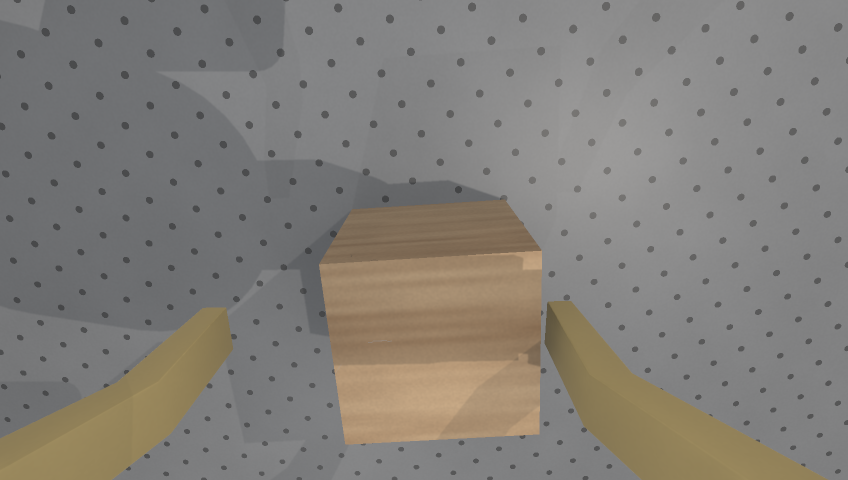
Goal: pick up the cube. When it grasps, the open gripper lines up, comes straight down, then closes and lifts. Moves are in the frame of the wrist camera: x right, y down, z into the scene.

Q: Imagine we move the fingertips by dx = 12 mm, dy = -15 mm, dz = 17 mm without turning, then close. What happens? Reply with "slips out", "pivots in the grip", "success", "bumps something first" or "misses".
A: success

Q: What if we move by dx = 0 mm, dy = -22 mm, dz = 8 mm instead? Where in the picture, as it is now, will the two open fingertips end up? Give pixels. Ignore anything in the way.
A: (243, 236) and (537, 230)
